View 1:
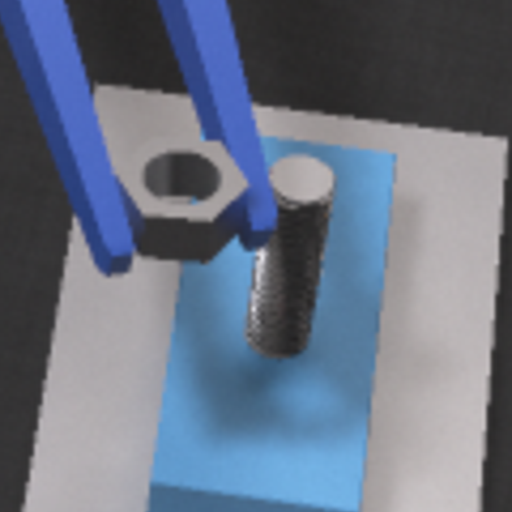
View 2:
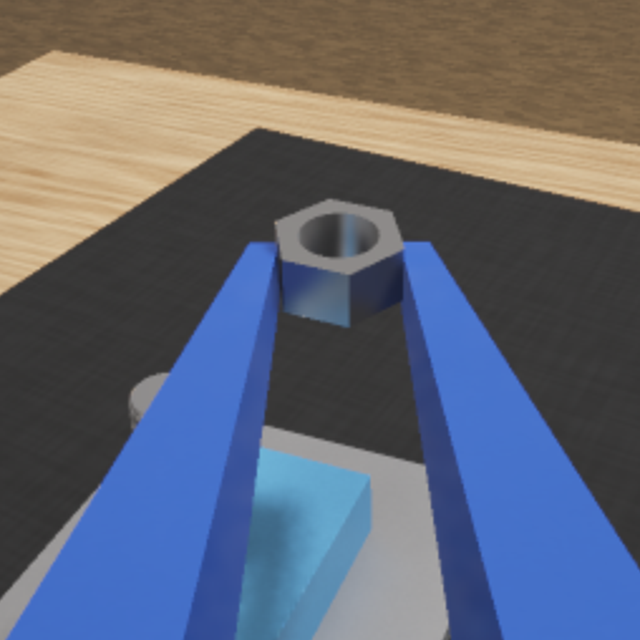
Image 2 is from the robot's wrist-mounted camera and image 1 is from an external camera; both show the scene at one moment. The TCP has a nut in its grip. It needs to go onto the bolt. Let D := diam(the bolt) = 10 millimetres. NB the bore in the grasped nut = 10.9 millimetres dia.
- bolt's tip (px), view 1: (301, 178)
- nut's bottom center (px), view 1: (178, 222)
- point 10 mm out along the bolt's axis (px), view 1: (309, 129)
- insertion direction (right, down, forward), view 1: [0.00, 0.68, 0.73]
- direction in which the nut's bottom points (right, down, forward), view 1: [0.03, 0.72, 0.69]
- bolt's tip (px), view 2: (166, 393)
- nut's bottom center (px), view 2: (339, 287)
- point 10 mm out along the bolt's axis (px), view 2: (159, 328)
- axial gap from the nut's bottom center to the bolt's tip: 8.0 mm
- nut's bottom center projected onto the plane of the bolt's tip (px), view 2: (340, 337)
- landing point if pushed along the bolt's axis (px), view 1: (173, 261)

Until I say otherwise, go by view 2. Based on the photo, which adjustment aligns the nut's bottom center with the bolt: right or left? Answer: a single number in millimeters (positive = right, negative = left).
-23.6

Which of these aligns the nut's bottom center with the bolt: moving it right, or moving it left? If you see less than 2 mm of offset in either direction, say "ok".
left

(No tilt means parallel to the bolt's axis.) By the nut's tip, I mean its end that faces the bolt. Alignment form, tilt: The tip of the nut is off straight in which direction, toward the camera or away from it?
The tip is off straight by 3.6° away from the camera.

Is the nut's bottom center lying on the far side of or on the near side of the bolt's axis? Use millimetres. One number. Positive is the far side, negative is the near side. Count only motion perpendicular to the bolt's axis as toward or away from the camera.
9.1

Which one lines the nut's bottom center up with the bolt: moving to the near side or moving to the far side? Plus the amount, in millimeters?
near side, 9.1 mm

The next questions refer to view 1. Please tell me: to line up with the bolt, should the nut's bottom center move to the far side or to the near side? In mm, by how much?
far side, 19.6 mm

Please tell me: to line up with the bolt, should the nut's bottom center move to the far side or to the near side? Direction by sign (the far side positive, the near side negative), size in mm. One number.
19.6

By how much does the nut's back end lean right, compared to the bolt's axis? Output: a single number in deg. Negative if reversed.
-2.4

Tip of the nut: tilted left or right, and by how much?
Right by 2.4°
